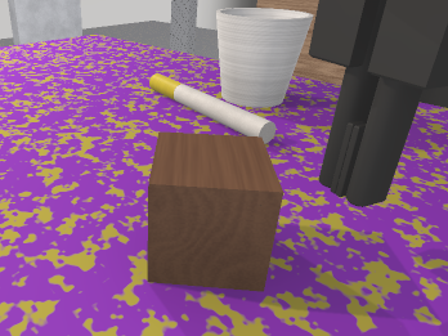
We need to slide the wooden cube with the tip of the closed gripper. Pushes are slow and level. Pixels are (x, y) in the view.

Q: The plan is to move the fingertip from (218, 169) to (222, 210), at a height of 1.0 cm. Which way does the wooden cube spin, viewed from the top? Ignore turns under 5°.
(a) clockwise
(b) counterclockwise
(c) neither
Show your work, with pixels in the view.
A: In the view, it goes mostly down.
The center of mass is at (207, 205). Projected to the push's height, it's at (205, 228).
The push's line passes right of the center of mass.
Pushing down, right of the center of mass, turns it clockwise.
Answer: a
